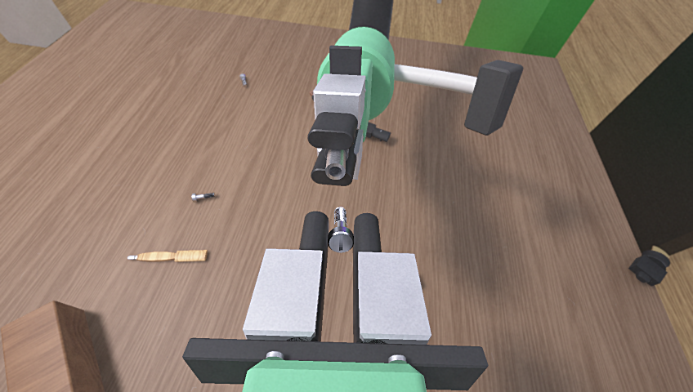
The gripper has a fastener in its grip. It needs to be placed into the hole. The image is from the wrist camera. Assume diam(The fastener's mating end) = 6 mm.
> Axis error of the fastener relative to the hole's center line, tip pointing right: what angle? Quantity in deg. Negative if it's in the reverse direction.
-2
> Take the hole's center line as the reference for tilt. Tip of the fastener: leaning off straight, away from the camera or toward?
Away
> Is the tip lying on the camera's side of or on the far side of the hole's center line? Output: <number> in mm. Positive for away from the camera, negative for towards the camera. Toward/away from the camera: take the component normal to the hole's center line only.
16.2
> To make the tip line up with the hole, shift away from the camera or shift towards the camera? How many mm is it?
16.2 mm towards
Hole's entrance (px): (335, 171)
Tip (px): (340, 211)
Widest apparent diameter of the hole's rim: 13 px
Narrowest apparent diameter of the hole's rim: 10 px
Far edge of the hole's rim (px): (335, 176)
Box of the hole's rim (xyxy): [329, 166, 341, 176]
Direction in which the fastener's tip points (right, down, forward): [-0.03, -0.47, 0.88]
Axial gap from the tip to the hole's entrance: 11.9 mm
